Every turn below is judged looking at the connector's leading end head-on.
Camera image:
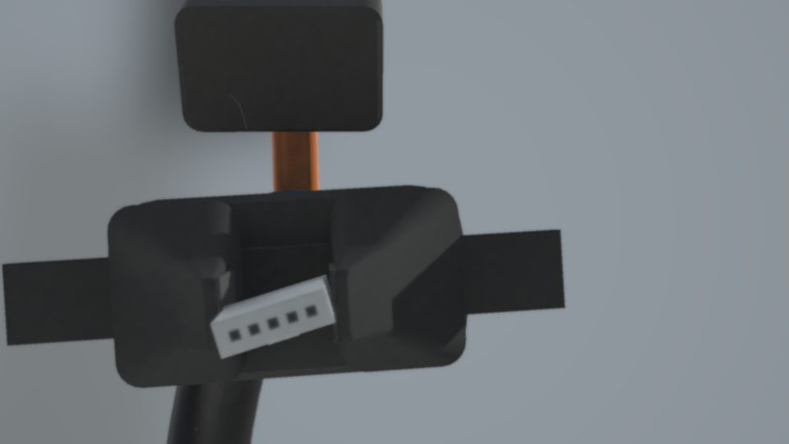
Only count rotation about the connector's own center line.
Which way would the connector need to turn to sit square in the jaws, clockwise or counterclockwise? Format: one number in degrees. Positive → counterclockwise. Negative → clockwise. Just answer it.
-14
